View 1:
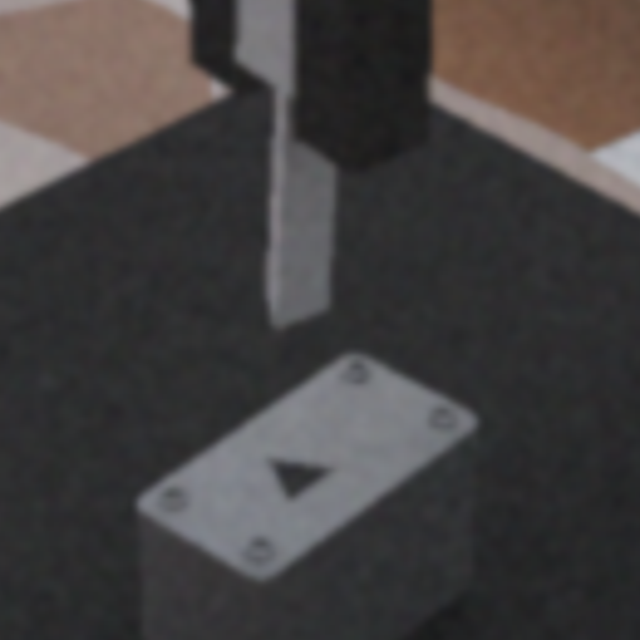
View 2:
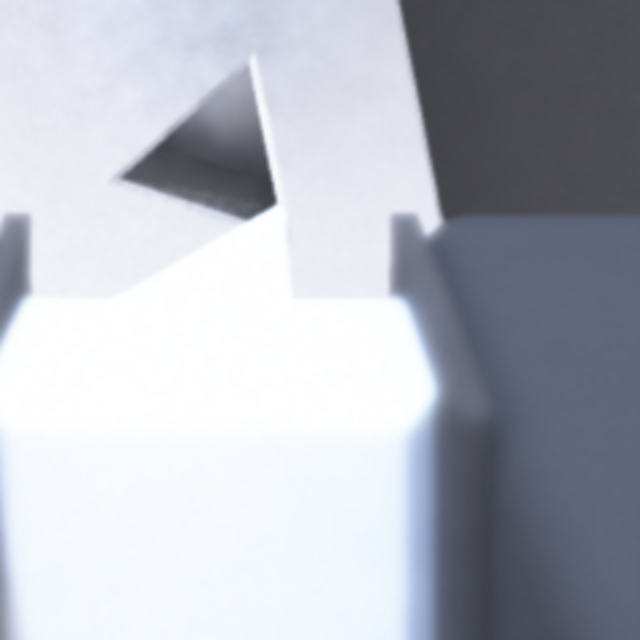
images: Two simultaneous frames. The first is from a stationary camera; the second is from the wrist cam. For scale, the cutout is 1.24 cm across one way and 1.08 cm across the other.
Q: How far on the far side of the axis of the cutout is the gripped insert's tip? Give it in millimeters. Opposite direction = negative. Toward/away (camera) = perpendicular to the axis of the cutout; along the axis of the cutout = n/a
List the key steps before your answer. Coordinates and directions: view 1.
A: Leading end at (290, 311), cutout at (298, 474)
Gap along the axis ≈ 36.8 mm
Pushed straight in, it lands at (291, 478)
Its miss has a component of 4.6 px toward the camera
Scale that way ≈ 3.56 px/mm
Offset = 4.6 / 3.56 = 1.3 mm
Answer: -1.3
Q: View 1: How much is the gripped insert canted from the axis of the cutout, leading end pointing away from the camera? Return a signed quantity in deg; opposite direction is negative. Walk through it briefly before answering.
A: Leading end at (290, 311)
30 mm back along its center line: (297, 160)
If it were straight, that would be at (289, 165)
The difference has a component of 5.1 px away from the camera
At about 3.32 px/mm, that's 5.1 / 3.32 = 1.5 mm
Its rear end leans asin(1.5 / 30) = 3° that way, so its leading end points toward the camera
Answer: -3
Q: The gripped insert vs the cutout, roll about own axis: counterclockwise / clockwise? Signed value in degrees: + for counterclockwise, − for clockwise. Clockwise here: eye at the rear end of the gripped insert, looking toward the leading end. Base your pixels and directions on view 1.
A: -12
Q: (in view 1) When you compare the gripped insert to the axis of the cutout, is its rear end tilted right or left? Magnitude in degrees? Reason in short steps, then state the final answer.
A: Leading end at (290, 311)
30 mm back along its center line: (297, 160)
If it were straight, that would be at (289, 165)
The difference has a component of 8.1 px right
At about 6.07 px/mm, that's 8.1 / 6.07 = 1.3 mm
Its rear end leans asin(1.3 / 30) = 2° that way, so its leading end points left
Answer: right, 2 degrees
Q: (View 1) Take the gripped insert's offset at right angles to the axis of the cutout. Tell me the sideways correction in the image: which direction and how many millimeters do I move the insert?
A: Right, 1.2 mm
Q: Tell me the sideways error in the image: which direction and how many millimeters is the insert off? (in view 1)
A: Left, 1.2 mm
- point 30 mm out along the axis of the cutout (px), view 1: (297, 339)
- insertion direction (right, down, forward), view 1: [0.06, 0.82, 0.57]
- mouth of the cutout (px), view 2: (217, 160)
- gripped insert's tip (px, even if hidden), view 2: (224, 300)
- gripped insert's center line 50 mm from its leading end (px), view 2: (213, 500)
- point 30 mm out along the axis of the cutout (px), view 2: (218, 246)
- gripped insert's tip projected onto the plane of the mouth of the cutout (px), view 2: (221, 184)
